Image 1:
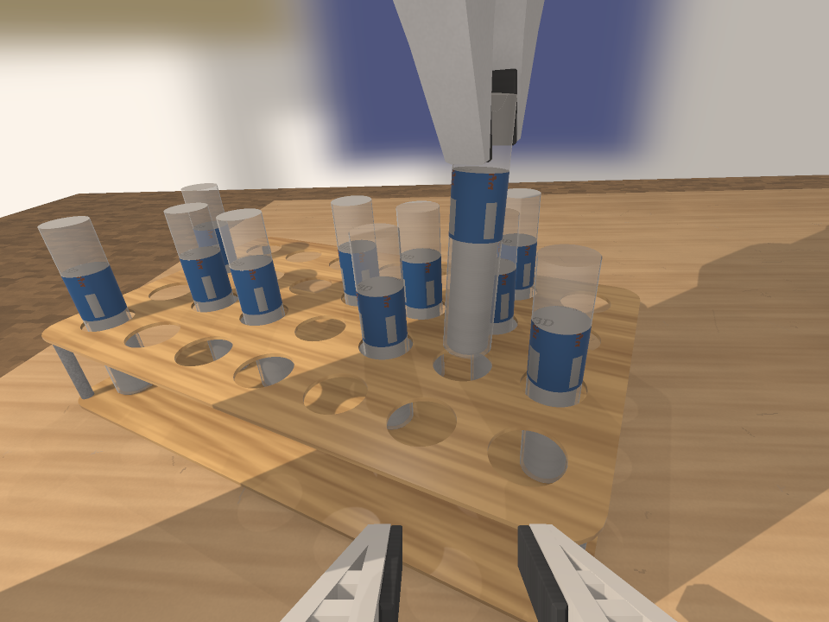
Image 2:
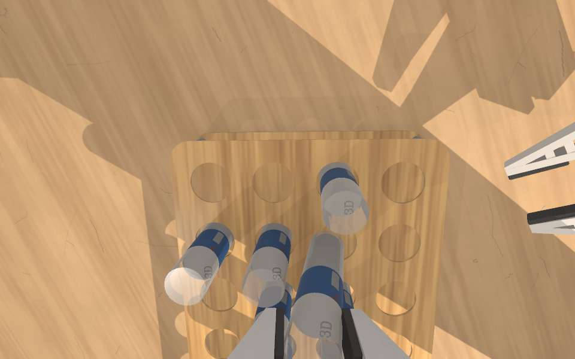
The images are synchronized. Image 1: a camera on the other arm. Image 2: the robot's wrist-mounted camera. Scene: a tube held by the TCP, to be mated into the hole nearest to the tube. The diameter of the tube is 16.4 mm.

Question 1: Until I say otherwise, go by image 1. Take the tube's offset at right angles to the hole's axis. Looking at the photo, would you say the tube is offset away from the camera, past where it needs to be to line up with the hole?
Yes
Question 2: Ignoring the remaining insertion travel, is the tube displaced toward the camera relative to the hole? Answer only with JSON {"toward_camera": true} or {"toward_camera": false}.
{"toward_camera": false}
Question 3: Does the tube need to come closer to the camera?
Yes.
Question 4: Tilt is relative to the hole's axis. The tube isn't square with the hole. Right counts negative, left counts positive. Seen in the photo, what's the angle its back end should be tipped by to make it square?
4°
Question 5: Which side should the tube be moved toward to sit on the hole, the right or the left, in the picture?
left
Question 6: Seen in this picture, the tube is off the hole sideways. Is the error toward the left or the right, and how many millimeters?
Toward the right, 1.5 mm
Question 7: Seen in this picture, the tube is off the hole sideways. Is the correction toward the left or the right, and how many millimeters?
Toward the left, 1.5 mm
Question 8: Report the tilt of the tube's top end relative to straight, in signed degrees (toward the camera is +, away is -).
-4°
